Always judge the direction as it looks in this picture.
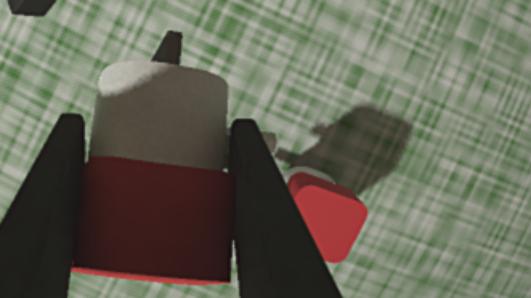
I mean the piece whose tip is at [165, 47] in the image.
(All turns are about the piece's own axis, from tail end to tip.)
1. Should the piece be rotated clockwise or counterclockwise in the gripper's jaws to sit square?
counterclockwise
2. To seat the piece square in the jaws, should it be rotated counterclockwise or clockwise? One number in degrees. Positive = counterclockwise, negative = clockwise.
+11
